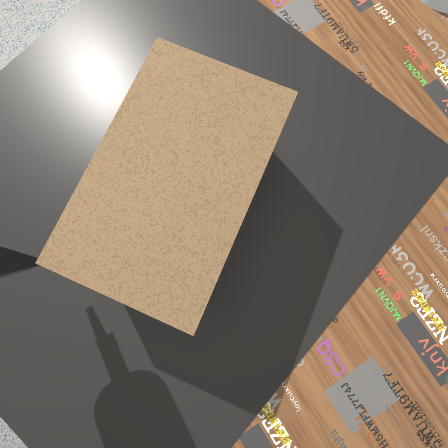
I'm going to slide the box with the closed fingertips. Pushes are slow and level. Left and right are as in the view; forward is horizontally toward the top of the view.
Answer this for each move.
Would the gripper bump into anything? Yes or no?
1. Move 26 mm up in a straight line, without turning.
No
